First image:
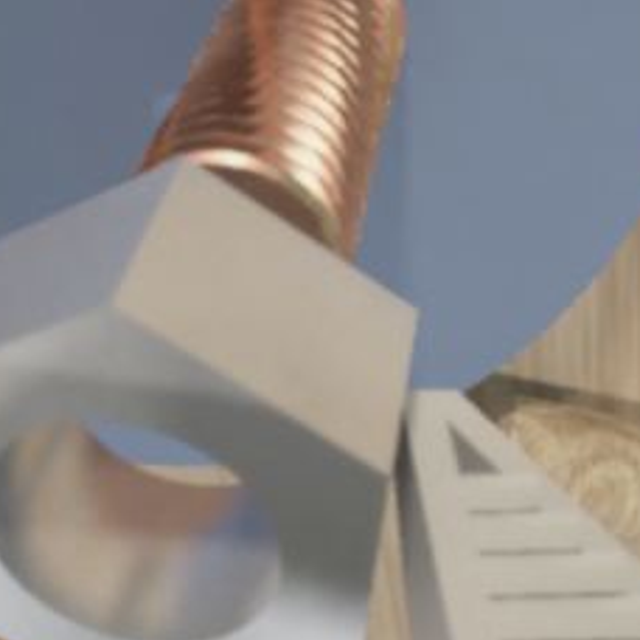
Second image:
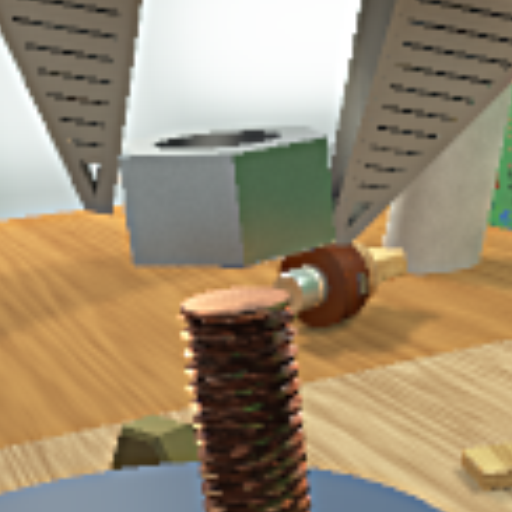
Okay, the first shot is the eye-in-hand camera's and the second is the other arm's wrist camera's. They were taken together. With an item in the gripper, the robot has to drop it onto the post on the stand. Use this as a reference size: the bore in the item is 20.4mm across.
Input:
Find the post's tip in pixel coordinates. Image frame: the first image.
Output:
(222, 270)

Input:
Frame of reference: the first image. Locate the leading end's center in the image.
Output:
(187, 384)

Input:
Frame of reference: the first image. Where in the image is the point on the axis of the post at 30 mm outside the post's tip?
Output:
(123, 525)

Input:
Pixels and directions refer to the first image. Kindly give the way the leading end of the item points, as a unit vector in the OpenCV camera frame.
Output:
[0.23, -0.69, 0.68]

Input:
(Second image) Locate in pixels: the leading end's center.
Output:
(229, 243)

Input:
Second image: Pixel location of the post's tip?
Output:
(236, 299)

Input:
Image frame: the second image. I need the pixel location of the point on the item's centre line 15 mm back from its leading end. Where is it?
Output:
(219, 152)

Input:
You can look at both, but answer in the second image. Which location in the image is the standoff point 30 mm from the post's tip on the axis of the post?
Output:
(217, 120)

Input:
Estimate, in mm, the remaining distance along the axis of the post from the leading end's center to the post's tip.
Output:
10 mm

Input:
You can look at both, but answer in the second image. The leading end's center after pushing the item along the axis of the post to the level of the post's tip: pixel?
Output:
(236, 304)

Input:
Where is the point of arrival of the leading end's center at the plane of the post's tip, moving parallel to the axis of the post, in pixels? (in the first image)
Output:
(216, 309)

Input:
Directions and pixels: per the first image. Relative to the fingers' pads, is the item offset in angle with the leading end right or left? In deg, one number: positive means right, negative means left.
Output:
14

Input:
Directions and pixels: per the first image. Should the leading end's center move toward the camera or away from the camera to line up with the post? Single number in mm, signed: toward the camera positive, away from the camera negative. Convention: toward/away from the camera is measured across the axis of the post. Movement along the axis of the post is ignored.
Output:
4

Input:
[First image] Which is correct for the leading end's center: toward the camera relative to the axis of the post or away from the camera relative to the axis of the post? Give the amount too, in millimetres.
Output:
Away, 4 mm

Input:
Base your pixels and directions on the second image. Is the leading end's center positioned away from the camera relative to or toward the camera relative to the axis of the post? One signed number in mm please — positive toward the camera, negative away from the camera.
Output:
4

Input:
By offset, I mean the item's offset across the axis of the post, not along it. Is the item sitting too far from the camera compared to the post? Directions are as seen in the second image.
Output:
No
